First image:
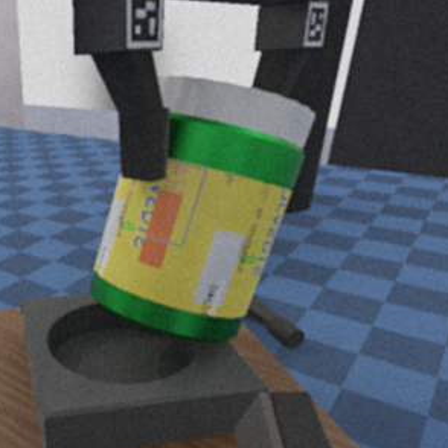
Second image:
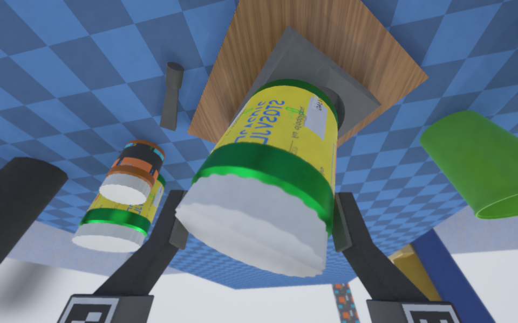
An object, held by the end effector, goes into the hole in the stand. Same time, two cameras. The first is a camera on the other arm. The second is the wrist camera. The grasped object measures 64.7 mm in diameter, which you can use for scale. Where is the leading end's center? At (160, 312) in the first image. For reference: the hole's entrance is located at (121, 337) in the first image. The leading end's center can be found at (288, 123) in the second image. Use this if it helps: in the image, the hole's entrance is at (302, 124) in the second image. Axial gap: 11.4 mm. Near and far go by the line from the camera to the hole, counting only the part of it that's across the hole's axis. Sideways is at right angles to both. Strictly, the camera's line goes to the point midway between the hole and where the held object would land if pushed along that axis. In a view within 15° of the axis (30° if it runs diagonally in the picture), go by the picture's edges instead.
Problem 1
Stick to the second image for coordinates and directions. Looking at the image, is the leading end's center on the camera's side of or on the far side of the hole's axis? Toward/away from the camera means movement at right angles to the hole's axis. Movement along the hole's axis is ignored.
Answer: Camera's side

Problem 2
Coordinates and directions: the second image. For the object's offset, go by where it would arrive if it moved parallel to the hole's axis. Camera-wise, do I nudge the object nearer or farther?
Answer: farther

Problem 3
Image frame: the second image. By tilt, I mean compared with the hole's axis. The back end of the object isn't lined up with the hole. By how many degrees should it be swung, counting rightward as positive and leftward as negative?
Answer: +18°

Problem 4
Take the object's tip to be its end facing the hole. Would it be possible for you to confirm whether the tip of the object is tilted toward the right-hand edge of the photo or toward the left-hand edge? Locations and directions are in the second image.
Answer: It is tilted toward the right-hand edge.

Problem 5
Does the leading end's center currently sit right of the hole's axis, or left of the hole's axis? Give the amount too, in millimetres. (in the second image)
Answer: Left, 9.2 mm

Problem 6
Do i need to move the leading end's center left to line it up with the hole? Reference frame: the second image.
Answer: No

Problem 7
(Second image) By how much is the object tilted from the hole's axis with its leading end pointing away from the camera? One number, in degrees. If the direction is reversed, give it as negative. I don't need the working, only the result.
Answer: 9
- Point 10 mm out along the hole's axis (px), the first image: (121, 317)
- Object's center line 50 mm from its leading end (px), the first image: (197, 197)
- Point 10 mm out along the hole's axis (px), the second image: (304, 132)
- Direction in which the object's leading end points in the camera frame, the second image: [0.31, -0.70, 0.64]
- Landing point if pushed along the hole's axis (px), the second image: (286, 114)
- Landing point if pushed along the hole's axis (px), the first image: (159, 334)
